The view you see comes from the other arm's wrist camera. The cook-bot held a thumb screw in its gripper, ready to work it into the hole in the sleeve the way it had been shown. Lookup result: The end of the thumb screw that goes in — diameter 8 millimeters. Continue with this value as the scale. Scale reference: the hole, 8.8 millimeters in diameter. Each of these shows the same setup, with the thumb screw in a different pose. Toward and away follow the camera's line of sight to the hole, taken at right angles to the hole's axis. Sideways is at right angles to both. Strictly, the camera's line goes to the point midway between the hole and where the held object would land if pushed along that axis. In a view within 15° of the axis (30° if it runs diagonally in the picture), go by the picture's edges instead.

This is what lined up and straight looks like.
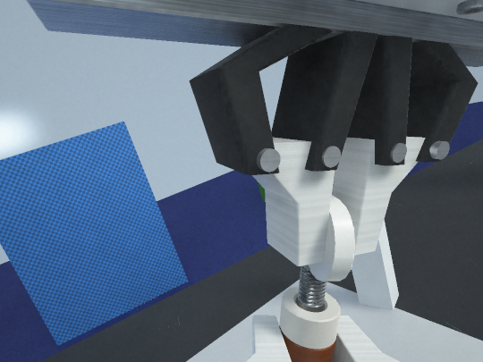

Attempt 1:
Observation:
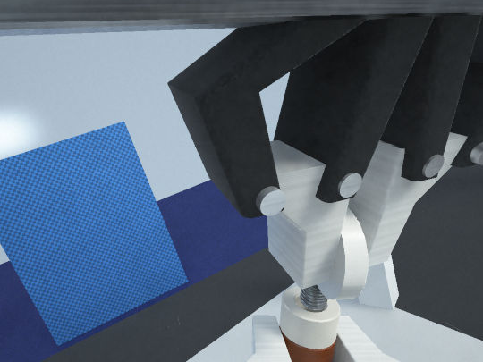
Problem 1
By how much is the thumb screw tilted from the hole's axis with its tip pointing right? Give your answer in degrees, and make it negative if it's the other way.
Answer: -3
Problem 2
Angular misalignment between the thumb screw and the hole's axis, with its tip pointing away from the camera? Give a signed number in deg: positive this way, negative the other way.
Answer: 13
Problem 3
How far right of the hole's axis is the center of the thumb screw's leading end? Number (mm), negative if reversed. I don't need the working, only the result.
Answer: 0.6
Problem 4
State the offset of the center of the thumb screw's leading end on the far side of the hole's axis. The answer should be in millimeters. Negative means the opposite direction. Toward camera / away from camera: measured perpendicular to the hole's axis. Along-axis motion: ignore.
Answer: -2.7
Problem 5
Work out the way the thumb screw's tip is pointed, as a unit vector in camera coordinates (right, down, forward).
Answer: [0.04, 0.86, 0.50]
